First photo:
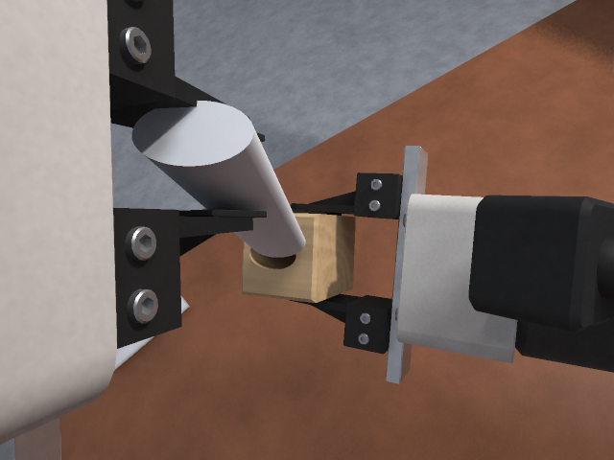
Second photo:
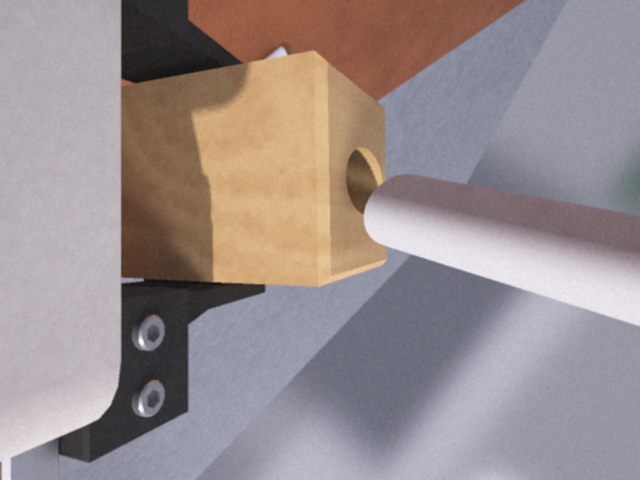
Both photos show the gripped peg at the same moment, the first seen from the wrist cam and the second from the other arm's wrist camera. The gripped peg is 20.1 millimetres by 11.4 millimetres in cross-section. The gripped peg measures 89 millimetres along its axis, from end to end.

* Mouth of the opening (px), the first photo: (272, 254)
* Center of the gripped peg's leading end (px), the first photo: (277, 241)
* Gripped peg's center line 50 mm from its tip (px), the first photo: (246, 201)
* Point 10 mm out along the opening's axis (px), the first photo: (258, 255)
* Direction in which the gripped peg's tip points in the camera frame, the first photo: [0.09, 0.22, 0.97]
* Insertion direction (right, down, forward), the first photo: [0.41, 0.00, 0.91]
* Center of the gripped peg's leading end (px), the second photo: (403, 210)
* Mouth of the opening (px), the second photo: (366, 181)
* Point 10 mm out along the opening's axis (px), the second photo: (423, 178)
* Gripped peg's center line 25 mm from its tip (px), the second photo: (579, 253)
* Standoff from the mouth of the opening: 8.2 mm
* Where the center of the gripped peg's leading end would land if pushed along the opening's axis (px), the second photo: (354, 211)
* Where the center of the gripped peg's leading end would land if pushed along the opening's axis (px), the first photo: (288, 241)
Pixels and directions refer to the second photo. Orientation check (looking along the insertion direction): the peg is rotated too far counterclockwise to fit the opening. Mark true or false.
True
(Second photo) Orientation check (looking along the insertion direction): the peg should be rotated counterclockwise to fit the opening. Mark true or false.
False
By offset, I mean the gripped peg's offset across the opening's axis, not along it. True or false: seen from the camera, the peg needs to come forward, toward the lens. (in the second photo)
False
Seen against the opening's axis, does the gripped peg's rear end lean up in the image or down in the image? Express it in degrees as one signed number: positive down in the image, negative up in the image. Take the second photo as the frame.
12.5
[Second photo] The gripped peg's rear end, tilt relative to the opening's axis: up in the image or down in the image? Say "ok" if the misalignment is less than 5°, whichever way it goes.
Down
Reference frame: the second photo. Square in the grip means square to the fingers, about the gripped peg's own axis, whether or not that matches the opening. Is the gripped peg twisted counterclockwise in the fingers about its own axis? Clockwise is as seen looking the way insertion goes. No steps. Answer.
No
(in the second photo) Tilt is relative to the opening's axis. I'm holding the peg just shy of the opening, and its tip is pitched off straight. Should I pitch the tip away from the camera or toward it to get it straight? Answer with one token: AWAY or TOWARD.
TOWARD
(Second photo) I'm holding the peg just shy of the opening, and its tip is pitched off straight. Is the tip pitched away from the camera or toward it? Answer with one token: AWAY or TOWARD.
AWAY
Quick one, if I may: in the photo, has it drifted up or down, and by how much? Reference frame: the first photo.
Up, 4.5 mm
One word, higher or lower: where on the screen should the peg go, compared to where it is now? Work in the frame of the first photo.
lower
